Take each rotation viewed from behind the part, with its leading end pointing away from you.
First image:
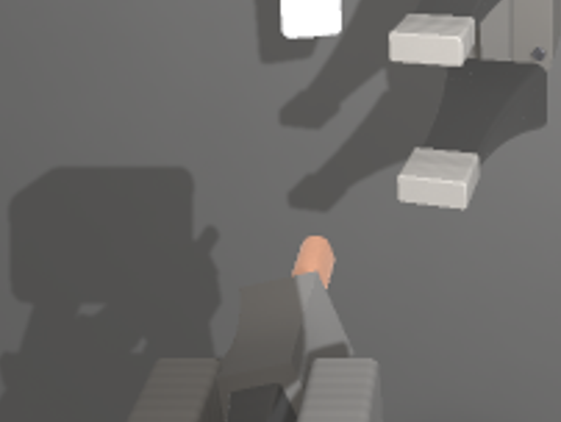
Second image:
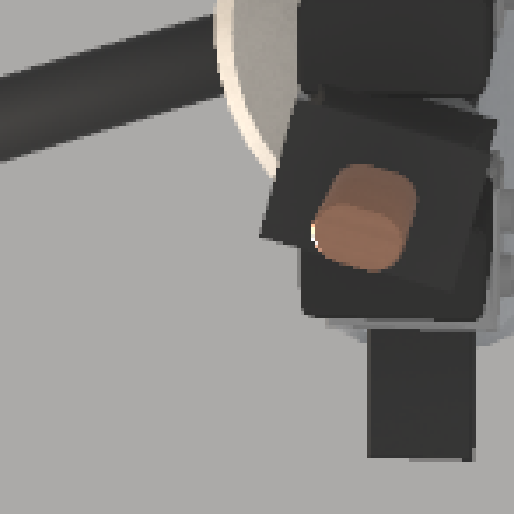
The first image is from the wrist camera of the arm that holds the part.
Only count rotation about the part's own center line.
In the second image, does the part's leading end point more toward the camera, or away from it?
toward

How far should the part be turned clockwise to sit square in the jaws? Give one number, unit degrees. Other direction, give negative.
15

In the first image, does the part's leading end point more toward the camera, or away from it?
away
